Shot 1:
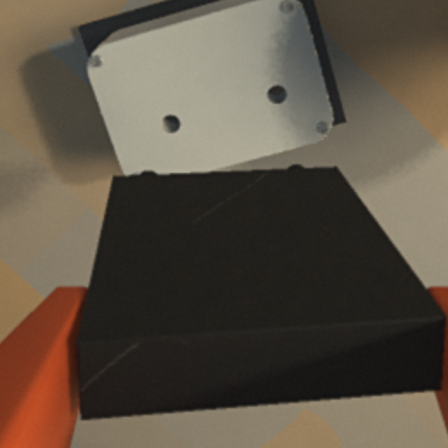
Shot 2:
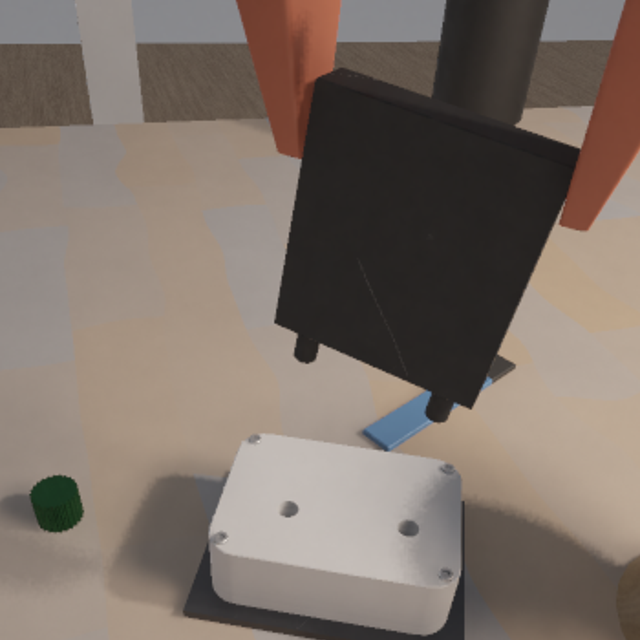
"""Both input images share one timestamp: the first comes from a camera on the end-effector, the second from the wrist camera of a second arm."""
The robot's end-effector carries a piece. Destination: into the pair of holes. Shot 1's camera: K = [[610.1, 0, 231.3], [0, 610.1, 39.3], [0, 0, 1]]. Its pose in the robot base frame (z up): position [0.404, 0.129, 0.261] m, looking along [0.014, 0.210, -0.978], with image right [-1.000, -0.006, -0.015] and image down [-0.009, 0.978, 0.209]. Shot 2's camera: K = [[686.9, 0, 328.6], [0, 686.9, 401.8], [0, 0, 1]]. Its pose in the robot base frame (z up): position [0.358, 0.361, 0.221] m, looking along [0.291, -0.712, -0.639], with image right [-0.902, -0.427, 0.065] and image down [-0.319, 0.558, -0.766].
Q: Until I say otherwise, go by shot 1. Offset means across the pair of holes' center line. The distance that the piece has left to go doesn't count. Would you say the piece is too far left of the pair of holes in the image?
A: No
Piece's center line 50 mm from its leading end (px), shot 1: (244,268)
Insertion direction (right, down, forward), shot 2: [-0.06, 0.77, 0.64]
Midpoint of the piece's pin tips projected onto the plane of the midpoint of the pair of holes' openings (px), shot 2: (351,520)
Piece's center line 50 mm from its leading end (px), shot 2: (413,236)
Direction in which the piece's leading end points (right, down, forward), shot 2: [-0.19, 0.74, 0.64]
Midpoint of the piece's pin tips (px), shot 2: (368,386)
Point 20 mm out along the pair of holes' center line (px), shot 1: (222,127)
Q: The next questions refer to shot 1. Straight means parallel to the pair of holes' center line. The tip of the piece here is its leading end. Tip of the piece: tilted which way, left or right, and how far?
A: 6.8° to the left
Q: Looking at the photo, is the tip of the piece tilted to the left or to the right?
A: To the left.
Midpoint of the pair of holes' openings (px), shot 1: (223,109)
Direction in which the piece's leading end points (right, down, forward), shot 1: [-0.11, -0.17, 0.98]
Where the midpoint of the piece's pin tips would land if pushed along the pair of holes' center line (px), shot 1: (227,110)
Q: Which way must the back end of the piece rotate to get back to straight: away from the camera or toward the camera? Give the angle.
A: Away from the camera, 2.7°
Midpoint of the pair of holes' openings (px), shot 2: (347,518)
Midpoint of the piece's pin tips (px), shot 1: (222,177)
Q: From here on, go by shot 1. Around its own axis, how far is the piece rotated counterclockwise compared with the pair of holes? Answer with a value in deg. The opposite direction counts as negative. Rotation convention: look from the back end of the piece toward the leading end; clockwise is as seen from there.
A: -16.4
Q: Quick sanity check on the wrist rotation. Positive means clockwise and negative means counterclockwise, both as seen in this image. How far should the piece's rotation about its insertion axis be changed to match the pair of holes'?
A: -16.4°
